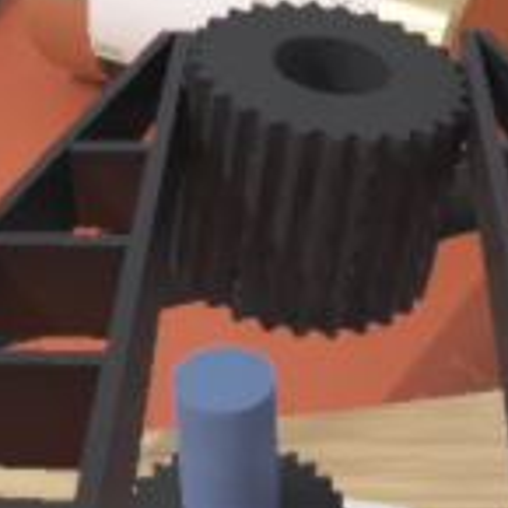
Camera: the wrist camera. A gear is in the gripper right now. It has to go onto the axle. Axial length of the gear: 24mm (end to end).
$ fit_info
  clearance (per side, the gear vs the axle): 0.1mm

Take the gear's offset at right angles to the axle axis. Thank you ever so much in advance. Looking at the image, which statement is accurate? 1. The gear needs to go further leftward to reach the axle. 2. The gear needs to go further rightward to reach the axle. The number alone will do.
1
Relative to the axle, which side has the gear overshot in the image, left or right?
Right
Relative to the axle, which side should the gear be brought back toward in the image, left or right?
Left
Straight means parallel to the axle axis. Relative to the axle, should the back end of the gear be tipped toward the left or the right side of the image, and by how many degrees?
Toward the left side, 9 degrees
